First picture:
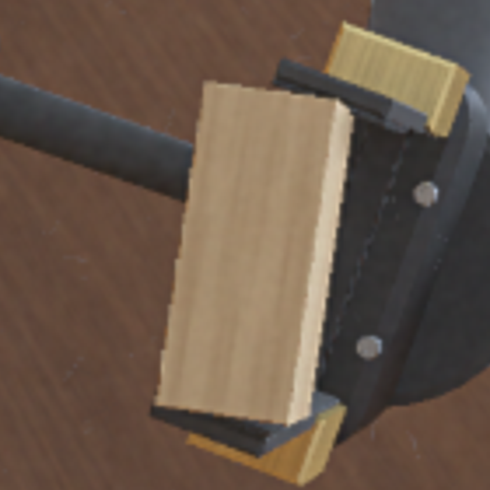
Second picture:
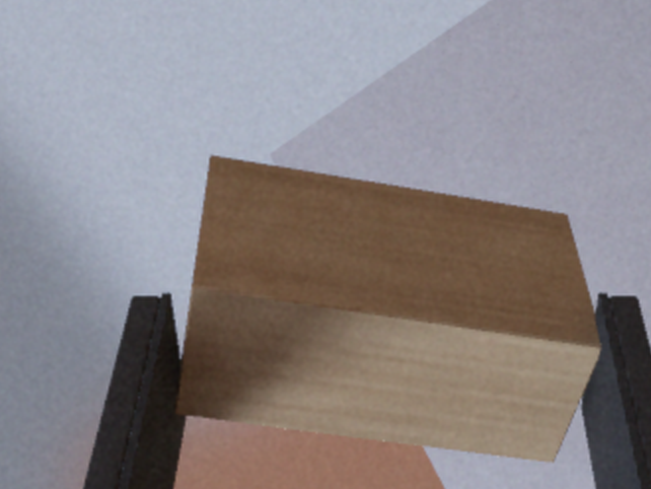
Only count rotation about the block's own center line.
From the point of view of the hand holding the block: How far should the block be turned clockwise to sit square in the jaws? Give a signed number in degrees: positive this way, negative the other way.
-12
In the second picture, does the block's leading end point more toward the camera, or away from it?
away
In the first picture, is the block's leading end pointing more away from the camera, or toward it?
toward
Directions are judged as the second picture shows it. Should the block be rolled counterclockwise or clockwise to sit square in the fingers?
counterclockwise
